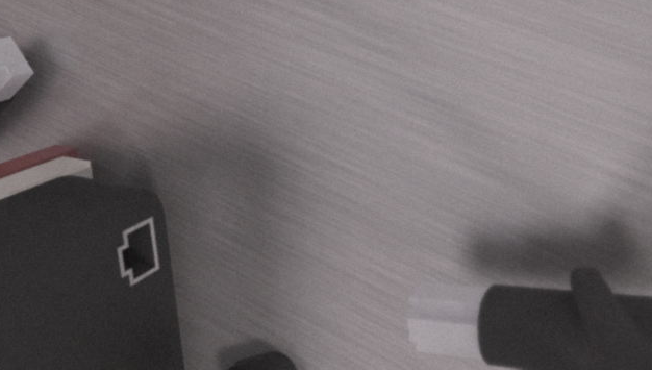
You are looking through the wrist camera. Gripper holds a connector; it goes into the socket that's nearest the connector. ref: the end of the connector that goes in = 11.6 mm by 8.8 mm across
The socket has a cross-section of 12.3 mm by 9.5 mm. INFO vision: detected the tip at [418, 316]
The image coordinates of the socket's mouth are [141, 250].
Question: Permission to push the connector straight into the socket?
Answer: No. Tilt the connector's tail end 7° down in the image and 4° away from the camera, pivoting on its tip. Turn it 2° counterclockwise, as seen from its tail end. Move the connector 0.001 m away from the camera. Then guide it straight in.
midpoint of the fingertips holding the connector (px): [579, 323]
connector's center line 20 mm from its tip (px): [514, 326]
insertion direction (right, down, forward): [-0.91, -0.10, 0.40]
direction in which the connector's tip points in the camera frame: [-0.90, 0.03, 0.43]
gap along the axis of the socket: 0.075 m
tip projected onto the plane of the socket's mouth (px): [139, 249]
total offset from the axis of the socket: 0.001 m
